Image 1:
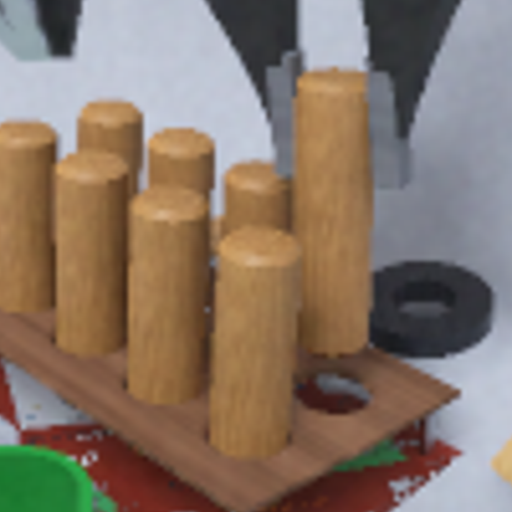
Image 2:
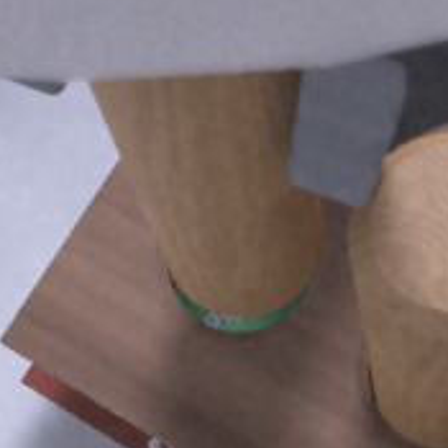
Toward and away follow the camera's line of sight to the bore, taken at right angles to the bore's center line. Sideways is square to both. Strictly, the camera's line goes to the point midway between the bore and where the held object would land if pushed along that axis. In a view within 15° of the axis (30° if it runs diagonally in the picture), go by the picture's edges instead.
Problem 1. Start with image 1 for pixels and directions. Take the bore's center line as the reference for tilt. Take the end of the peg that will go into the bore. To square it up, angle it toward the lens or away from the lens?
Away from the lens
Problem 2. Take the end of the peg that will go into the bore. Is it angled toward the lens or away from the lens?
Toward the lens
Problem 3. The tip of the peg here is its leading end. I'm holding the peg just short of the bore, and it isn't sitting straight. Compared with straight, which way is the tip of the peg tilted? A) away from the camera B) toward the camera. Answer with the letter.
B
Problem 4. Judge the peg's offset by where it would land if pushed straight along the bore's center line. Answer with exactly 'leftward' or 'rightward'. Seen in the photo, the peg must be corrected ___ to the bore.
rightward
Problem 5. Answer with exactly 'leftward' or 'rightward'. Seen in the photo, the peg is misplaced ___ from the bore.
leftward
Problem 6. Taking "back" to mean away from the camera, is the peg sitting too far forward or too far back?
too far back
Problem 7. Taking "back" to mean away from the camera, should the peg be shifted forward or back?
forward
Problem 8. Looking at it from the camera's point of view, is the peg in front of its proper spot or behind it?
behind
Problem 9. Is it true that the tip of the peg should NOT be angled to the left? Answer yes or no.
no
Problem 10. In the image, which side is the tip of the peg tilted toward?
Right
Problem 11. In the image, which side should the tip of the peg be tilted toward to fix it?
Left
